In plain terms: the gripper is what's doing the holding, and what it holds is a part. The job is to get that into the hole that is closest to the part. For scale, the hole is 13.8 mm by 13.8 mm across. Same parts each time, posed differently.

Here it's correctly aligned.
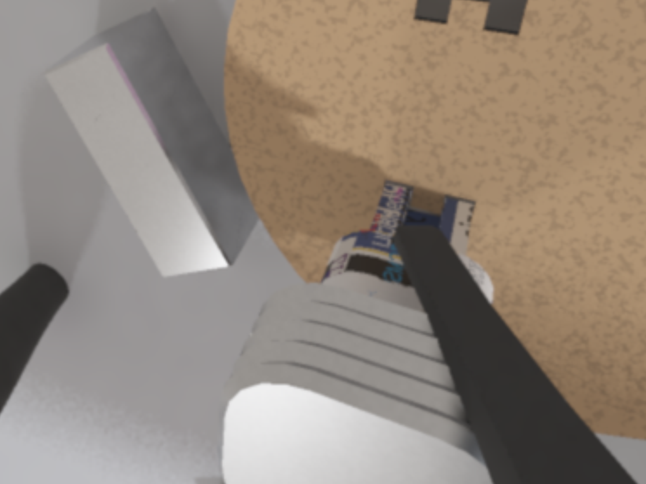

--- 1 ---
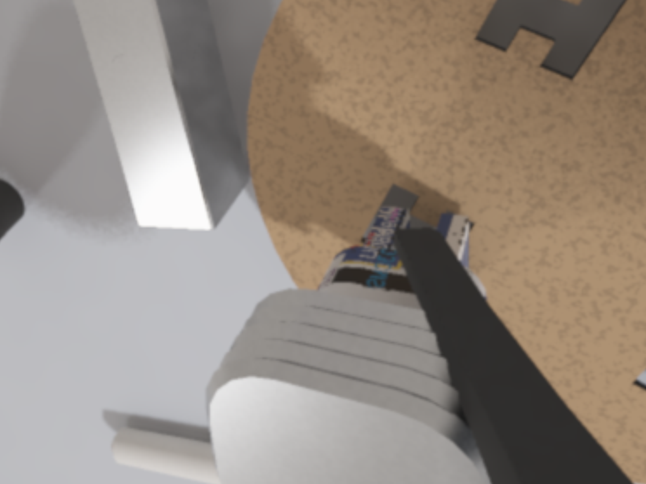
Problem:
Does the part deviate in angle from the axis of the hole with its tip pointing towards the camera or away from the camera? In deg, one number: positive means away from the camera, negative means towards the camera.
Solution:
2

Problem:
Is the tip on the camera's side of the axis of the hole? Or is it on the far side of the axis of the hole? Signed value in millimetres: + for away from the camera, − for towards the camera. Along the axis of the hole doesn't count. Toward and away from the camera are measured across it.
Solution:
0.6

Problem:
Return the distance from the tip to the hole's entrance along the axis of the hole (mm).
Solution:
1.5
